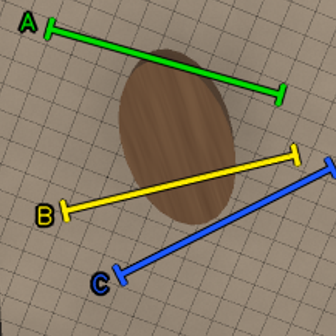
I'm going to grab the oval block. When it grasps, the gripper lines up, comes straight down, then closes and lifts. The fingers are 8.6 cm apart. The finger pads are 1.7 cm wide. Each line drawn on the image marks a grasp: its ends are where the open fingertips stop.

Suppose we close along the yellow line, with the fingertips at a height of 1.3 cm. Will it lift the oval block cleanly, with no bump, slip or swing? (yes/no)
yes
